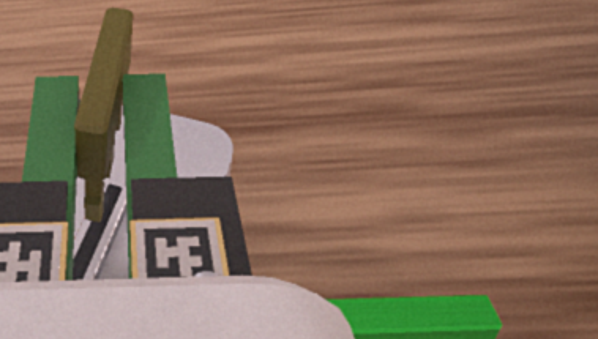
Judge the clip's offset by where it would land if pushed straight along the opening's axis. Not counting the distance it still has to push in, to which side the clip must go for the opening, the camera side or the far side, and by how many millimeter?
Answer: To the camera side, 3.7 mm.

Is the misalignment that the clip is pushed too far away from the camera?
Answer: Yes

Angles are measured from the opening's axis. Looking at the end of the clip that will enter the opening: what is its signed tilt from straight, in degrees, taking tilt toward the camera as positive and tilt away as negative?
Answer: -6°

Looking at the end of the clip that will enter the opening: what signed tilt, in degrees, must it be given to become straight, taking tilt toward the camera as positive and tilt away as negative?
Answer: 6°

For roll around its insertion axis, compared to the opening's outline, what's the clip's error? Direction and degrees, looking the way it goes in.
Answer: Counterclockwise 11°

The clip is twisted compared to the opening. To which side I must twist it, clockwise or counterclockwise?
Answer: Clockwise

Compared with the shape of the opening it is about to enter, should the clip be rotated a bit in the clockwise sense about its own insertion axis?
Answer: Yes

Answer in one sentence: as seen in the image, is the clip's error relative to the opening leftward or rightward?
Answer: Its error is rightward.

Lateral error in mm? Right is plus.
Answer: 3.9 mm

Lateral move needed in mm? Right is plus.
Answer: -3.9 mm

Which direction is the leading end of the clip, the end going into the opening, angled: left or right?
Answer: left

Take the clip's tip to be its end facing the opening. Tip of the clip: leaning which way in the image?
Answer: Left

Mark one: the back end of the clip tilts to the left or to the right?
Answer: right

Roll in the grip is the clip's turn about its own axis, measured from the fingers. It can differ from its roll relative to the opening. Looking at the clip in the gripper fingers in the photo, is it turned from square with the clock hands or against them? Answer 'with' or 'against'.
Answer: with

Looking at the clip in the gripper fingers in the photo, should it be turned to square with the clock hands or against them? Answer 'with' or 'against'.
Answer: against
